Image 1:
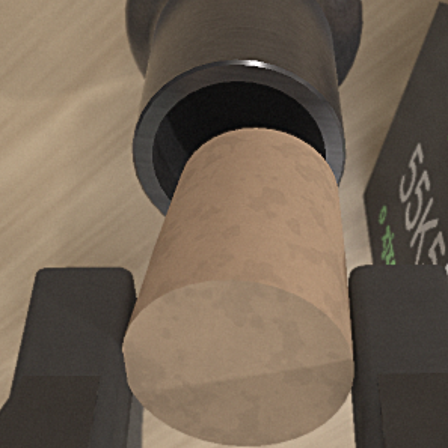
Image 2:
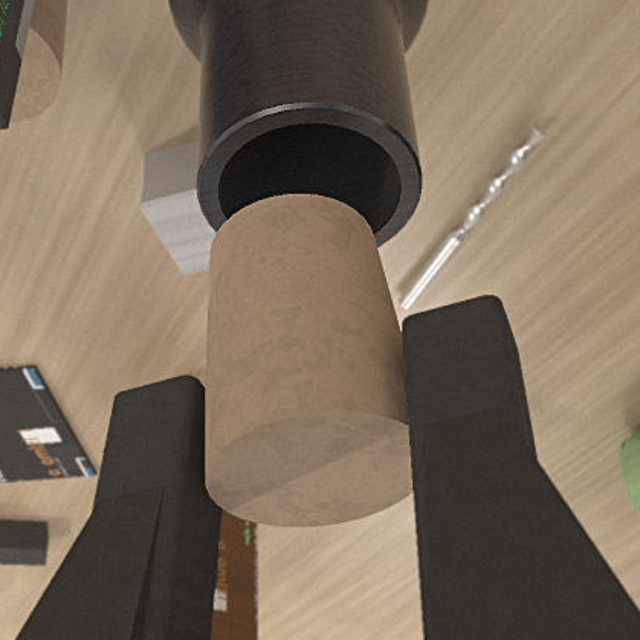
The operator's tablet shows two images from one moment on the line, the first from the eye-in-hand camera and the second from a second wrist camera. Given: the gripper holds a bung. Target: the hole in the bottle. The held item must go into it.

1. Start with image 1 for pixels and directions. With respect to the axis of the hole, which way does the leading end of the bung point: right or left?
right
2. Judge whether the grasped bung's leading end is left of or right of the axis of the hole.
right
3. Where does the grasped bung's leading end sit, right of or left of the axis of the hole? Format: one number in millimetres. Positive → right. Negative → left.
2.4
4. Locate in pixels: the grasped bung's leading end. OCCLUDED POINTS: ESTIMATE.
(258,198)
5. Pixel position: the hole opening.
(239,160)
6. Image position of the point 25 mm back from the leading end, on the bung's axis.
(240,345)
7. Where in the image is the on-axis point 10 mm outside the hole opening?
(237,206)
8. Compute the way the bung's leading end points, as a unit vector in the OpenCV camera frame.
[0.07, -0.65, 0.76]
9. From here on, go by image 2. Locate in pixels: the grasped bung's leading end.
(293,254)
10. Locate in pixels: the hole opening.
(310,194)
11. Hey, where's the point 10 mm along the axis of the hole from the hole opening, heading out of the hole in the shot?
(313,260)
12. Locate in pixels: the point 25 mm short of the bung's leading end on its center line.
(316,445)
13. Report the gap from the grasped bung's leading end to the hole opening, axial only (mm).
8.4 mm
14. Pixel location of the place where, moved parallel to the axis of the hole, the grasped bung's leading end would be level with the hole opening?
(291,200)
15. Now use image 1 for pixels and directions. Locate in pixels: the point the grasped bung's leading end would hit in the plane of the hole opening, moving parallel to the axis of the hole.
(258,159)
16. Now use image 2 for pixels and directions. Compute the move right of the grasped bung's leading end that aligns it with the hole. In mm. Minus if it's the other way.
2.2
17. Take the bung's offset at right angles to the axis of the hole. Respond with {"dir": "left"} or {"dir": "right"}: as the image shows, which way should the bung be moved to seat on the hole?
{"dir": "right"}
